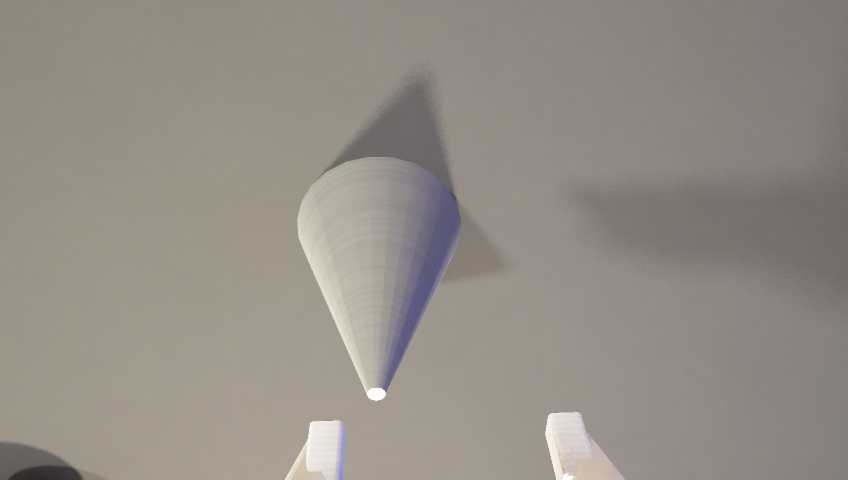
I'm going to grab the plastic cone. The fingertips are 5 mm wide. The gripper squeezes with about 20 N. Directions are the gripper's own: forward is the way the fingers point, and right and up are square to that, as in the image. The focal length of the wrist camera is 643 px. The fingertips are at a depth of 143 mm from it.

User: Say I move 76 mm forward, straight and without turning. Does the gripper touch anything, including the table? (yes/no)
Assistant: no

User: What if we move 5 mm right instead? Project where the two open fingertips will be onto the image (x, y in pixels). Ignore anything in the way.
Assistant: (365, 429) and (566, 422)
